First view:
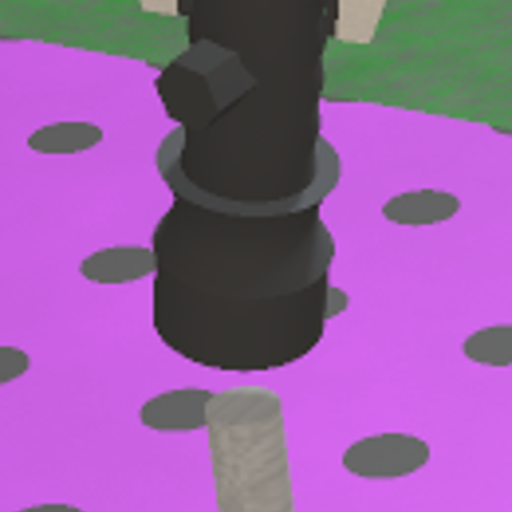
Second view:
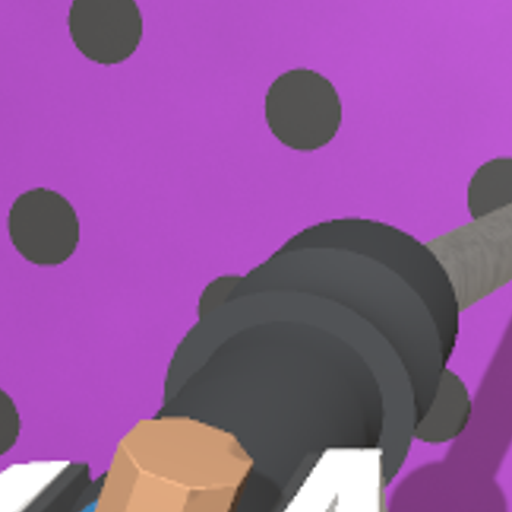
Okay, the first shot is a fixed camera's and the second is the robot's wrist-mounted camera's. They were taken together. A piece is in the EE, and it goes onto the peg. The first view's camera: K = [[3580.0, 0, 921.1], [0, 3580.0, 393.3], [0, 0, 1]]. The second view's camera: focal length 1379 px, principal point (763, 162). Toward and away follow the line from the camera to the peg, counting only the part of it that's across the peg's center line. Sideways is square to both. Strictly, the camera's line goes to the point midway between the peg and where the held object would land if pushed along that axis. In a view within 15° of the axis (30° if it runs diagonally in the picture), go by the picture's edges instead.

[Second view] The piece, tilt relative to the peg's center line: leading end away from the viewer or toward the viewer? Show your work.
Leading end at (358, 313)
30 mm back along its center line: (265, 443)
If it were straight, that would be at (195, 399)
The difference has a component of 35.4 px toward the viewer
At about 11.03 px/mm, that's 35.4 / 11.03 = 3.2 mm
Its back end leans asin(3.2 / 30) = 6° that way, so its leading end points away from the viewer
So: Away

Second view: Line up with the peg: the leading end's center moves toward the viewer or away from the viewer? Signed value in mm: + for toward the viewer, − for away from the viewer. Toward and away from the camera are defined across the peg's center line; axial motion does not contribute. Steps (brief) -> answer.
The second view: leading end at (358, 313), peg at (399, 301)
The first view: leading end at (239, 320), peg at (242, 405)
Let g be the gap along the axis, d the offset away from the second view's camera, and s the offset downward in the second view
s ≈ -0.8 mm
In the second view it looks 4.1 mm out along the axis: 0.45 g + 0.89 d + 0.01 s = 4.1
In the first view it looks 10.3 mm out along the axis: 0.87 g - 0.12 d - 0.48 s = 10.3
Solving: g = 11.2 mm, d = -1.1 mm
So: -1.1

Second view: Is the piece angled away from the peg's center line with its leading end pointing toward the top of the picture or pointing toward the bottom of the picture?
Up
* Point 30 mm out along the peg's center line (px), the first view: (214, 187)
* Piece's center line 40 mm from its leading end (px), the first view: (256, 44)
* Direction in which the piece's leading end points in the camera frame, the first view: [-0.17, 0.78, 0.60]
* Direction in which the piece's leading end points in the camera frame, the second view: [-0.03, -0.24, 0.97]
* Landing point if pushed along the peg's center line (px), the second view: (403, 290)
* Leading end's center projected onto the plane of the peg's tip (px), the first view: (249, 400)
